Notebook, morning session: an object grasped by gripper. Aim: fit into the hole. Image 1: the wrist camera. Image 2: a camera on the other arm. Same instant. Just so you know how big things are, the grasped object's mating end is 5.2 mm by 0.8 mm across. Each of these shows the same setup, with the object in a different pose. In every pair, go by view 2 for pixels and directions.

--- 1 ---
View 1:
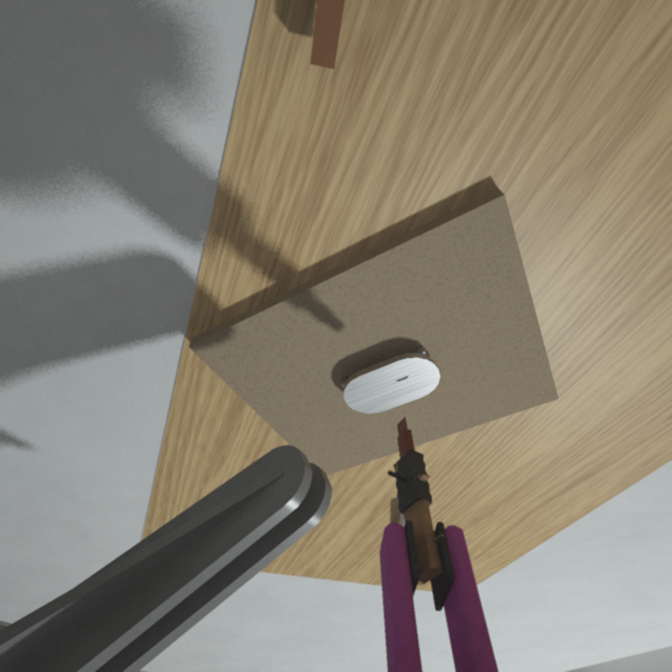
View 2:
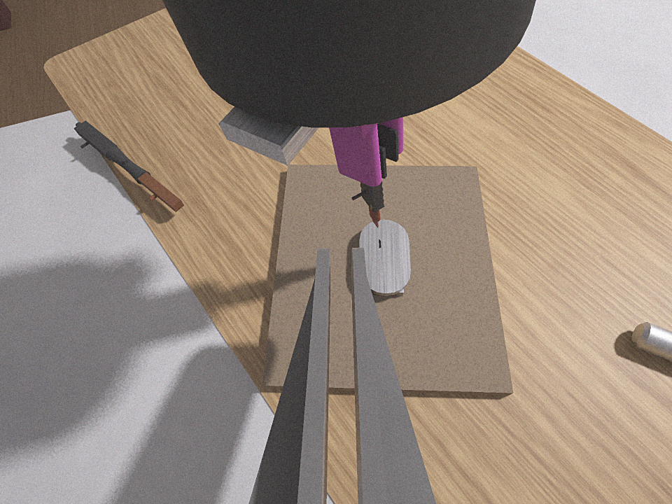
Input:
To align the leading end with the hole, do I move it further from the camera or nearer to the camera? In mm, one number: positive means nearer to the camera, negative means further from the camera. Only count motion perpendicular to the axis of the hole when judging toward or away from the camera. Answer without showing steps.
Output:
-3
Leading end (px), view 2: (375, 224)
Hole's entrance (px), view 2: (379, 244)
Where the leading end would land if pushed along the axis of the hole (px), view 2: (373, 248)

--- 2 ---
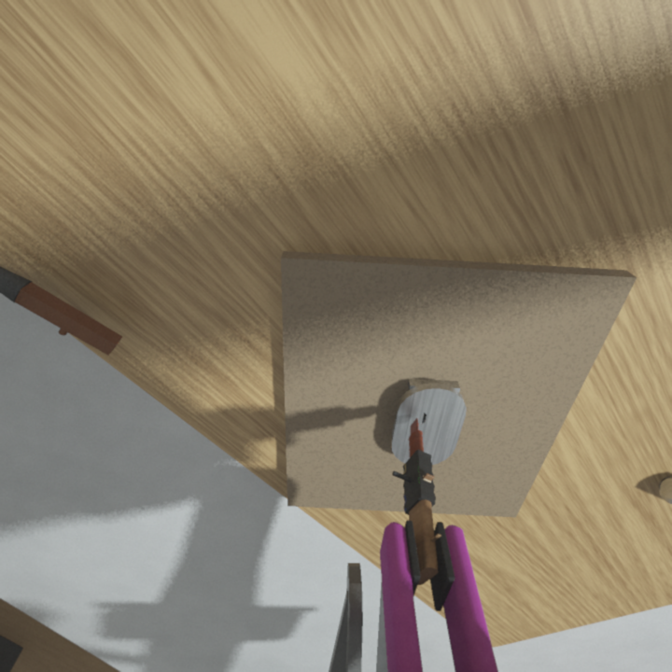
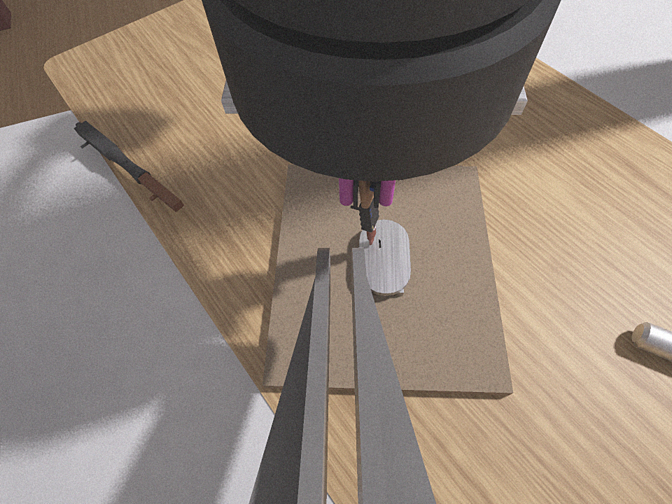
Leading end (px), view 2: (372, 242)
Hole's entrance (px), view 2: (379, 244)
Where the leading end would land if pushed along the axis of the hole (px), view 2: (372, 243)

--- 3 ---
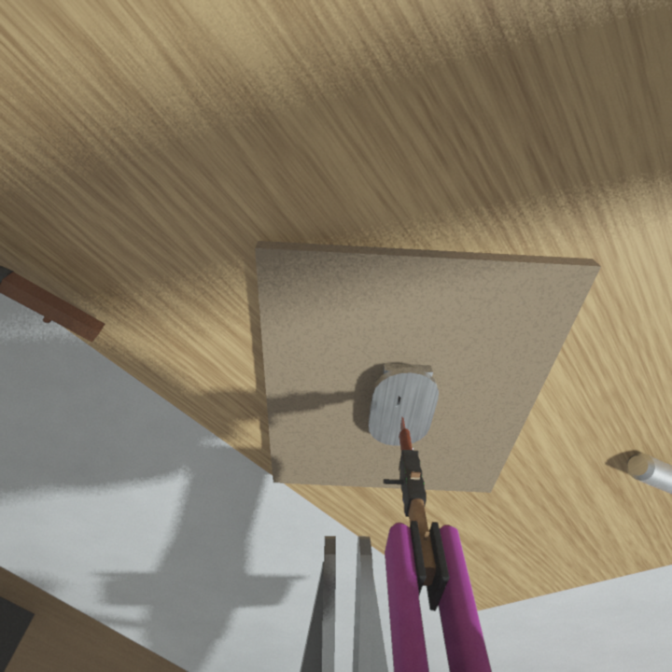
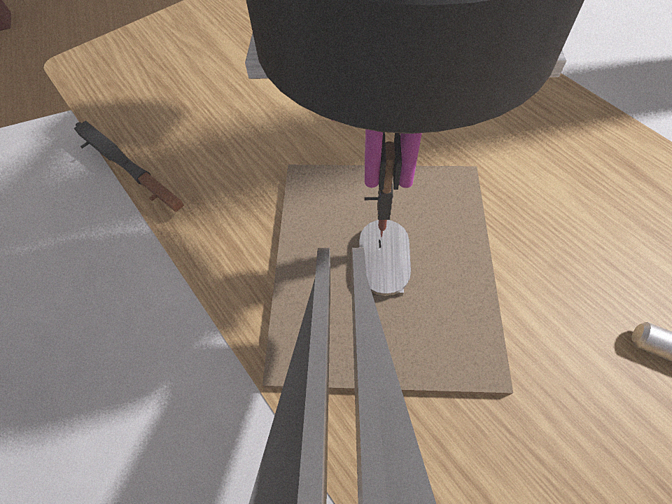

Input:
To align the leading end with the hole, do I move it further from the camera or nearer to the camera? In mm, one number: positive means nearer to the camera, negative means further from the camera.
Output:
0

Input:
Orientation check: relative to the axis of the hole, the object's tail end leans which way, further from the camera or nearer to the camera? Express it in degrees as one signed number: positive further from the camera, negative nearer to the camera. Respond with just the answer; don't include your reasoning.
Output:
3
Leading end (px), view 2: (381, 233)
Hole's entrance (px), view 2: (379, 244)
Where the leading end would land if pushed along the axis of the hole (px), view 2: (380, 243)

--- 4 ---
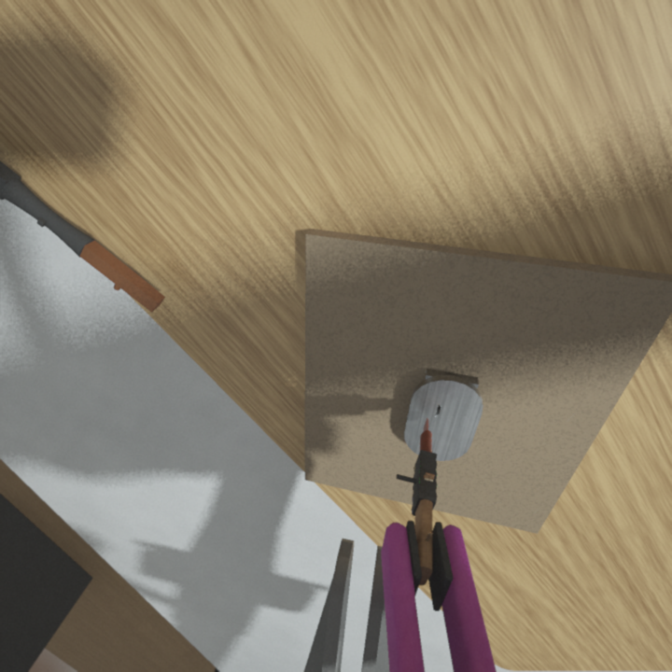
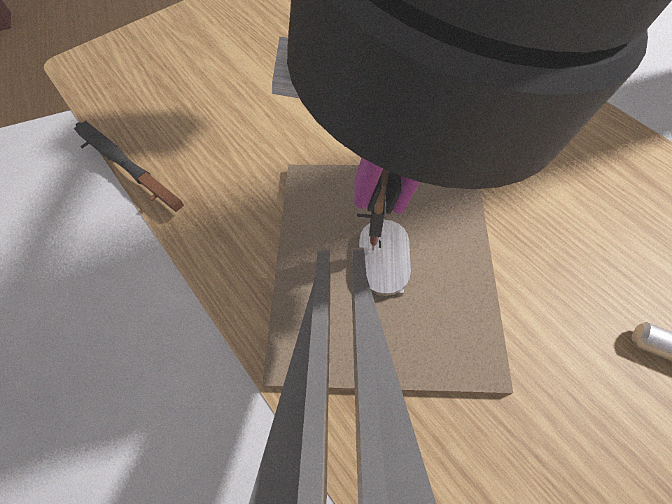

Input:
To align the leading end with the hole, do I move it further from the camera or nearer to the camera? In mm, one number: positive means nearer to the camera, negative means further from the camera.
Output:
-4

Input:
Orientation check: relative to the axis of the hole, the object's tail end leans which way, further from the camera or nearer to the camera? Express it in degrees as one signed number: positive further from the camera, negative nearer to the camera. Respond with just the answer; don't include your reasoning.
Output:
0
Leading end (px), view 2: (373, 247)
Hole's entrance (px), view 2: (379, 244)
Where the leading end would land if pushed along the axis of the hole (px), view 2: (372, 250)

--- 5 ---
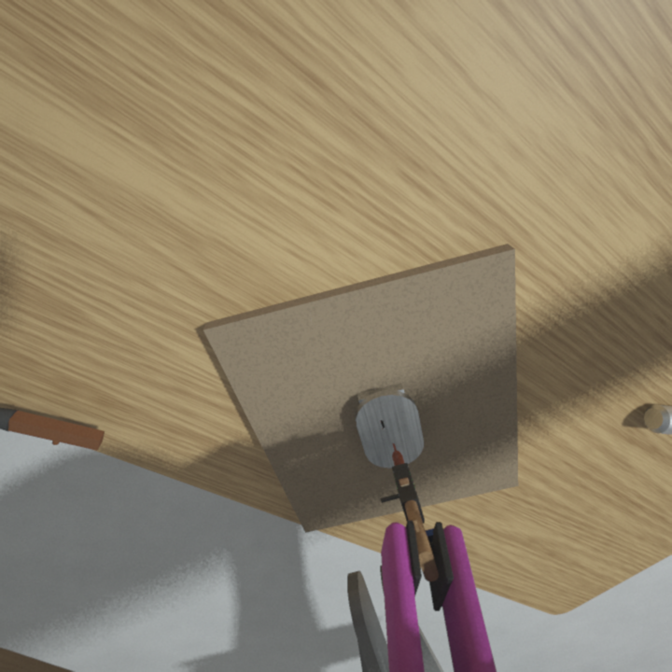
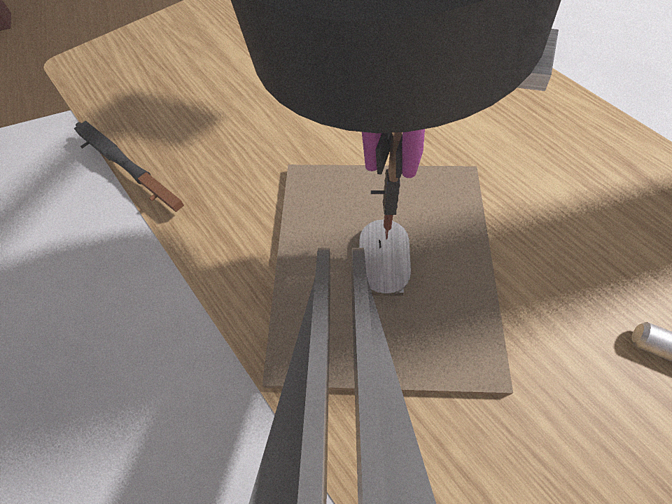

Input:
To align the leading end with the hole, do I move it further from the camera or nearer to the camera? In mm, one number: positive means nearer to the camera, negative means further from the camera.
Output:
-2

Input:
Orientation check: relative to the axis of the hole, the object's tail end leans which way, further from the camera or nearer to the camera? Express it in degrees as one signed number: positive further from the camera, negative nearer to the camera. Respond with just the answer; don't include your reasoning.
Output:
15
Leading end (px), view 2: (386, 236)
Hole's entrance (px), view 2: (379, 244)
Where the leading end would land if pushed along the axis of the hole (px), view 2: (384, 247)

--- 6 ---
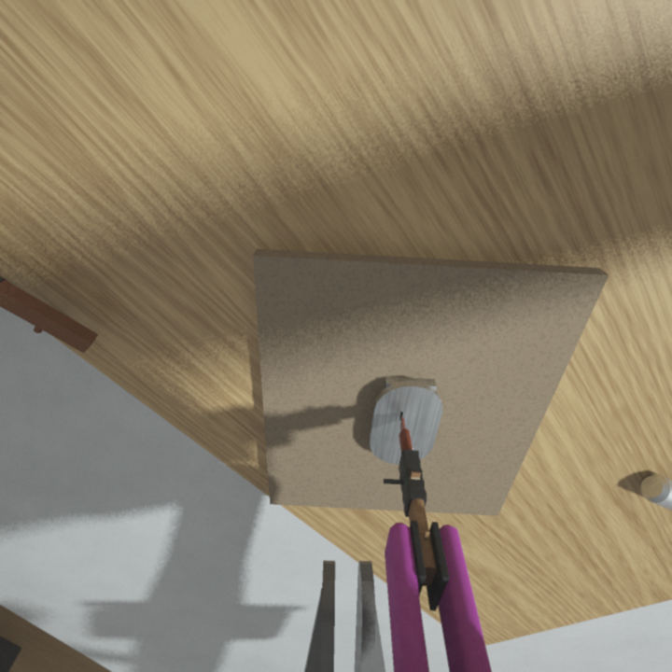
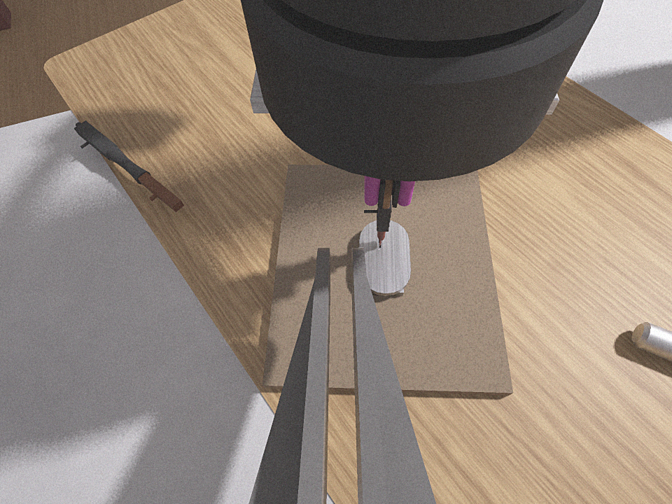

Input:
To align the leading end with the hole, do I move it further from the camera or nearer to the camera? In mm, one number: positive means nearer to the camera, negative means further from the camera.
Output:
0

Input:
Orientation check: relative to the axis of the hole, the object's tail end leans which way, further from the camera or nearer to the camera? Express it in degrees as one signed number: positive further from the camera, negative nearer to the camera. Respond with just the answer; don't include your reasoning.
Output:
0
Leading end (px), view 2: (380, 241)
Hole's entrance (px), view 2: (379, 244)
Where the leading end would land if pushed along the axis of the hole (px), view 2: (379, 244)
